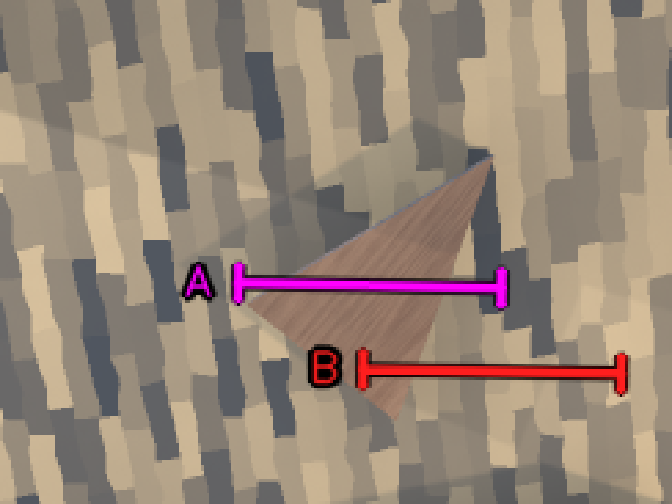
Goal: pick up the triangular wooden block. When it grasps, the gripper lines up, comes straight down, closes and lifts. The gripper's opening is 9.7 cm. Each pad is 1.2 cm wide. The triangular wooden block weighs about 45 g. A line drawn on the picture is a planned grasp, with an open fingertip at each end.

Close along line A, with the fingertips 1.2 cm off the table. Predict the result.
It's held firmly, and lifts cleanly.
